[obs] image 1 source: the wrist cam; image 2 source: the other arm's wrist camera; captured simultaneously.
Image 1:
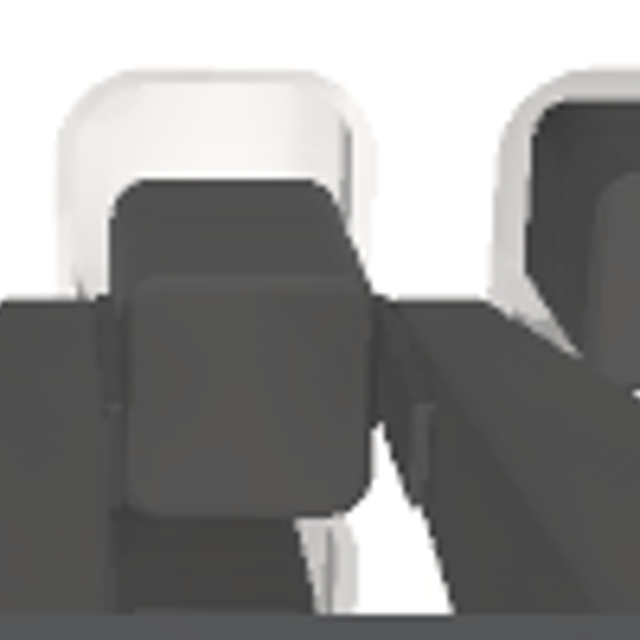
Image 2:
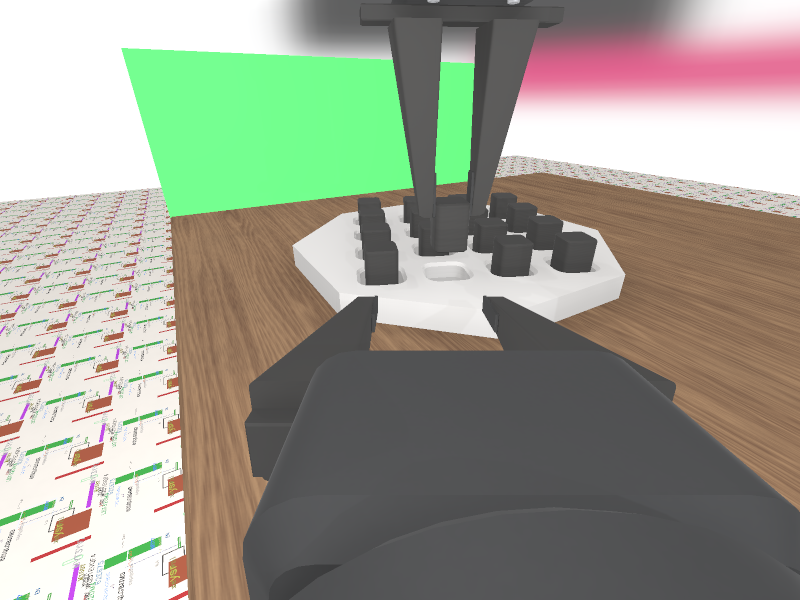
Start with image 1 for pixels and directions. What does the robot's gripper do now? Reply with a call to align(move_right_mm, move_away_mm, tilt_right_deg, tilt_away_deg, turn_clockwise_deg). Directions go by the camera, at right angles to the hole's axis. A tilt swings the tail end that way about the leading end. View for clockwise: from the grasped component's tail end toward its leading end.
align(0.4, -0.9, 0, 0, 0)
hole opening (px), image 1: x=213, y=225
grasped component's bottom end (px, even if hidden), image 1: x=222, y=284
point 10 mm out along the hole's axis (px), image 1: x=221, y=257
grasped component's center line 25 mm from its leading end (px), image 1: x=244, y=387
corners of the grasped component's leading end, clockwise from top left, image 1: x=121, y=186, x=328, y=186, x=320, y=380, x=119, y=380
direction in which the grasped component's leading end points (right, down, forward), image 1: [0.00, -0.33, 0.95]
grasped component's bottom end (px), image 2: x=448, y=247
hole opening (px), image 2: x=446, y=270
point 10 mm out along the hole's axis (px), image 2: x=447, y=255
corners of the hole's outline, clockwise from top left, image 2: x=422, y=264, x=461, y=262, x=473, y=277, x=430, y=280
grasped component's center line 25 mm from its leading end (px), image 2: x=450, y=205
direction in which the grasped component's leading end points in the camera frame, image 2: [0.01, 0.89, 0.46]
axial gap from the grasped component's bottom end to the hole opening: 14.8 mm
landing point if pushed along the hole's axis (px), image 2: x=446, y=270
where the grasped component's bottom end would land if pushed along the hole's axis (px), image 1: x=211, y=235

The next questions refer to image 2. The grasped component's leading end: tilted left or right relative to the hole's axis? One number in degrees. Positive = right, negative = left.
0

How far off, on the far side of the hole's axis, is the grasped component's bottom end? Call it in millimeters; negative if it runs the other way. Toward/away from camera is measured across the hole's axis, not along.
0.9
